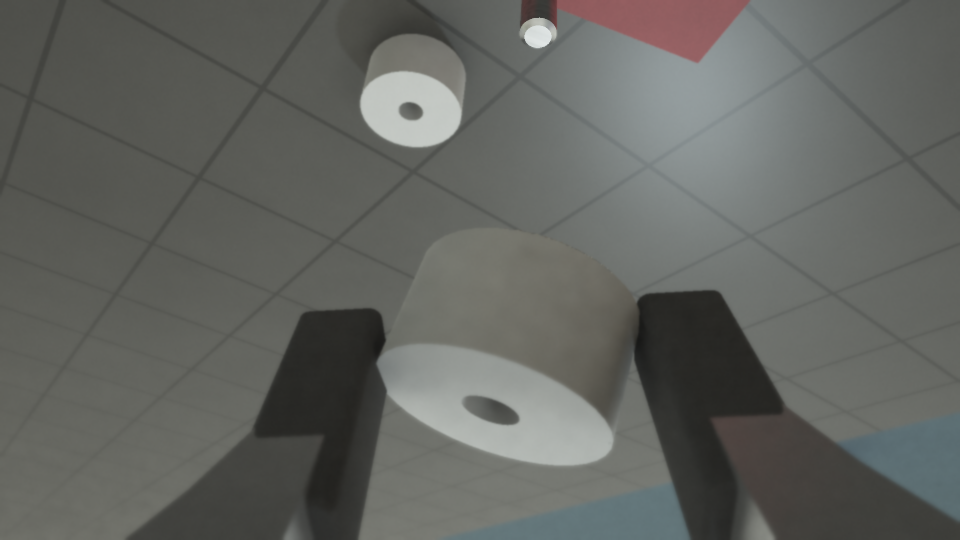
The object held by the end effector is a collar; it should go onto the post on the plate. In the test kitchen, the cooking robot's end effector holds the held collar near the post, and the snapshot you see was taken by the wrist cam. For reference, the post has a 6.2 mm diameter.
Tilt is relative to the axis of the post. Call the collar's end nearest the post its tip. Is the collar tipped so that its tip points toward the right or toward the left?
Its tip points toward the right.
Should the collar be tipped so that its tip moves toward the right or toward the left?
Its tip should move toward the left.
